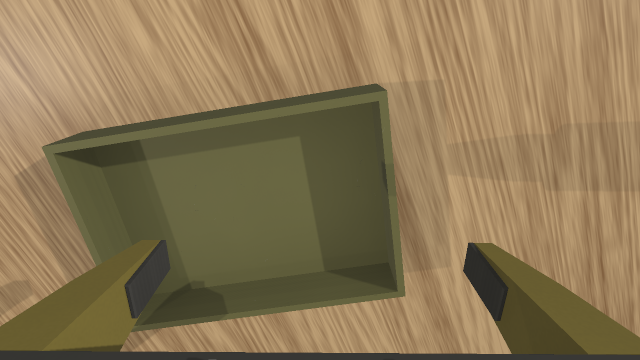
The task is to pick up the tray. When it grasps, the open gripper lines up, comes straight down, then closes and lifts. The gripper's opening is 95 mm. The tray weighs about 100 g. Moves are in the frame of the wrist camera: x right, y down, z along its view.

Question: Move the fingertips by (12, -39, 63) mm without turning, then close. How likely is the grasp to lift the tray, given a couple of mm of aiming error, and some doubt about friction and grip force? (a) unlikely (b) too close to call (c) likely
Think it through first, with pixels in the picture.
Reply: Open fingertips: (247, 148) and (437, 150)
Their height above the table: 21 mm
Way in: clear.
The fingers overlap it by 10 mm from their tips.
Width at the pads: 6 mm
Once gripped, the pads press on it head-on.
Weight: about 100 g
Center of mass: (247, 209), 83 mm horizontally from the middle of where it's gripped
The pads can hold that.
Answer: c

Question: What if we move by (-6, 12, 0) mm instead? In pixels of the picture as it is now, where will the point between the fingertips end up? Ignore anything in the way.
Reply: (299, 294)

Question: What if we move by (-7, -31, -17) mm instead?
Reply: (289, 156)

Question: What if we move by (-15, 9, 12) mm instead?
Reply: (275, 274)

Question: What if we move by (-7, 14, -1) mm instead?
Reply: (294, 300)

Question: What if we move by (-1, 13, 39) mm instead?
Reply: (315, 266)

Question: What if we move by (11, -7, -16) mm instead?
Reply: (356, 242)

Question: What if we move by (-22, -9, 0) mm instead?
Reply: (249, 227)

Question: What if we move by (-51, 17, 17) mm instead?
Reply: (179, 291)
